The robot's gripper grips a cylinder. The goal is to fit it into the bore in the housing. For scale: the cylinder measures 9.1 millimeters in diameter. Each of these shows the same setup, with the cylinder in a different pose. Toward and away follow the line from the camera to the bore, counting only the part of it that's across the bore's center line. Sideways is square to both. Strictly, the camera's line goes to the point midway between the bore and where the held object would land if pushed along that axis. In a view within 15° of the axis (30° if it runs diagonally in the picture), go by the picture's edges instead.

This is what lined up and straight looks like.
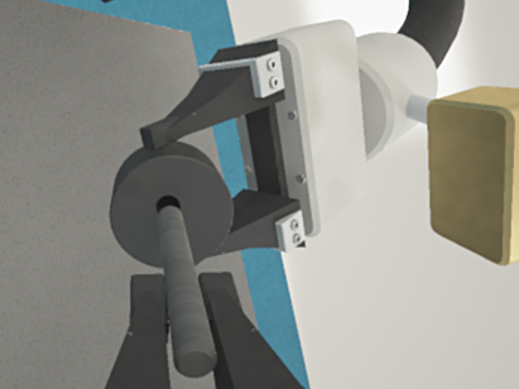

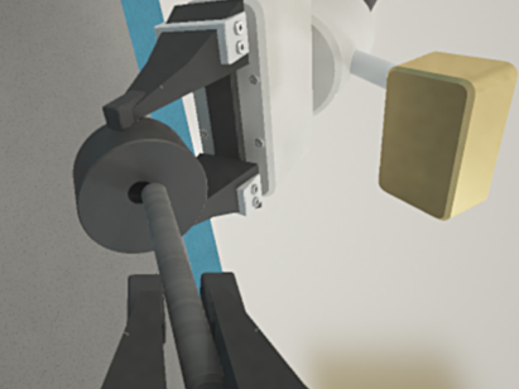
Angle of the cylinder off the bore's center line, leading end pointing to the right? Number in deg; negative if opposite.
6

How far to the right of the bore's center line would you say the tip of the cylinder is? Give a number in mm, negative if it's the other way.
4.4
